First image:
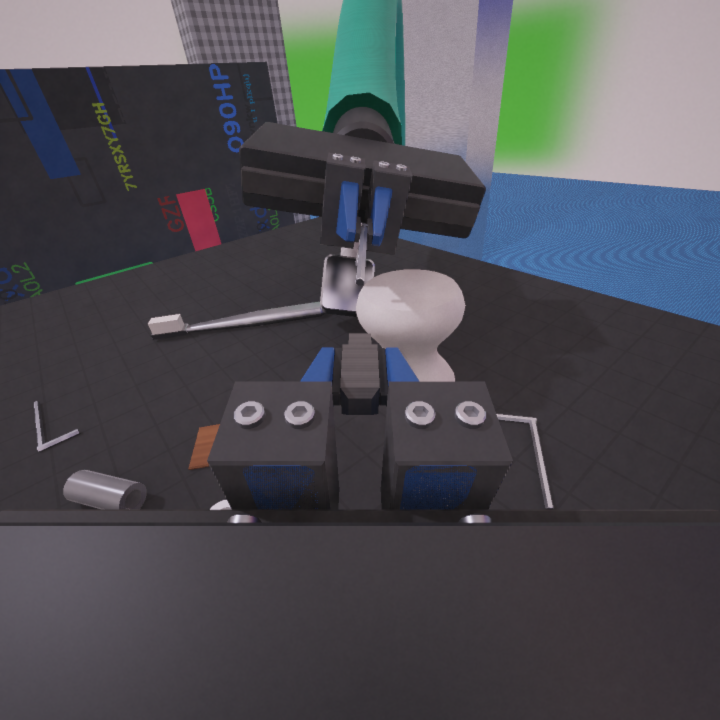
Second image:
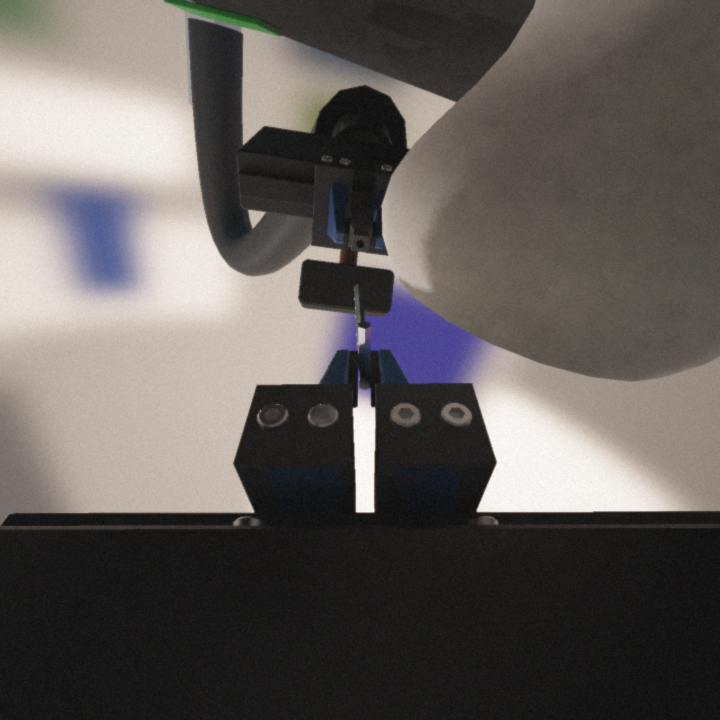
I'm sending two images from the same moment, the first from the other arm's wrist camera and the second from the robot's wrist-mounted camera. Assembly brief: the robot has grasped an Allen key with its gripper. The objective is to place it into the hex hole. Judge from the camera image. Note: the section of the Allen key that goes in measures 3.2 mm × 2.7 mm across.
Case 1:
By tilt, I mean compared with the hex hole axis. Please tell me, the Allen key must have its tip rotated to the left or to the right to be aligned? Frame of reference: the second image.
To the right.

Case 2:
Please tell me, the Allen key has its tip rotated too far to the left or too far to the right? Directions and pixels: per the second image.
Too far to the left.

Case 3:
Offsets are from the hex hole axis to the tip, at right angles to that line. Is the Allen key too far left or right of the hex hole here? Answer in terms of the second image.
left

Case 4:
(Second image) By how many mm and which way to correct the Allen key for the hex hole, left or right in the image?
1 mm right

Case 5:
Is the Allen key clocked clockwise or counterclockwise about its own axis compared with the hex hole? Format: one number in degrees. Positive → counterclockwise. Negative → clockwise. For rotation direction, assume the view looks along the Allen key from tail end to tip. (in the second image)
9

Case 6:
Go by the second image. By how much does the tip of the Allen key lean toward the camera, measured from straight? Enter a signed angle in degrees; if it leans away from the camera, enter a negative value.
-2°

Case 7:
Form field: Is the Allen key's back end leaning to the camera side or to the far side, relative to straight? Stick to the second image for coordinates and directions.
The back end leans 2° to the camera side.

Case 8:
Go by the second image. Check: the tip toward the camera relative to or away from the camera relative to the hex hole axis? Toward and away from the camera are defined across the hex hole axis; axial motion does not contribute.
Away

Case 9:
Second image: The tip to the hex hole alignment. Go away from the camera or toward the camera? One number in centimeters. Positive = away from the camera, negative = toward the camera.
-0.5
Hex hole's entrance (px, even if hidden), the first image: (359, 342)
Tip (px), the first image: (359, 282)
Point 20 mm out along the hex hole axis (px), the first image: (359, 303)
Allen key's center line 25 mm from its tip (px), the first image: (362, 250)
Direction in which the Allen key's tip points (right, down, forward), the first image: [-0.04, 0.64, -0.77]
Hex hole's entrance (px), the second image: (360, 243)
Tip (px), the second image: (357, 287)
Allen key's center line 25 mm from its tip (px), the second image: (360, 327)
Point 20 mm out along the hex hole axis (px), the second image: (360, 268)
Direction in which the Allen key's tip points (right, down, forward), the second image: [-0.04, -0.64, 0.77]
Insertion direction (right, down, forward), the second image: [0.00, -0.67, 0.75]
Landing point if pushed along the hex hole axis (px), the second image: (358, 256)
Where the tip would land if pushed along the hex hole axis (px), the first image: (359, 327)

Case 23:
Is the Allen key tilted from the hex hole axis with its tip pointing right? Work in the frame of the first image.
No
